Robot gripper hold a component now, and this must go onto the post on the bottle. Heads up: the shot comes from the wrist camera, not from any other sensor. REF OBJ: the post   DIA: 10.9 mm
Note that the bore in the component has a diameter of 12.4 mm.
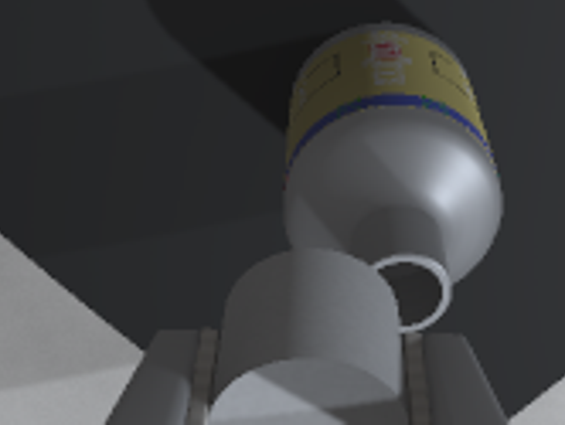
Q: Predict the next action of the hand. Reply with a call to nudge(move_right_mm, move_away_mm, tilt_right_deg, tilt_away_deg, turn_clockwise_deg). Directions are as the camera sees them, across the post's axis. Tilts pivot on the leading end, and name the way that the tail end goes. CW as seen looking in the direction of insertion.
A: nudge(9.5, 5.4, 0, 0, 0)
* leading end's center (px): (311, 317)
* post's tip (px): (402, 295)
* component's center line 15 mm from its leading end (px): (309, 405)
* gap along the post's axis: 11.9 mm
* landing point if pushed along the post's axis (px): (312, 259)
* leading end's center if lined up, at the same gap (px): (408, 354)
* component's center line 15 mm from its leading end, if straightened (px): (309, 405)
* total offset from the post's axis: 10.9 mm
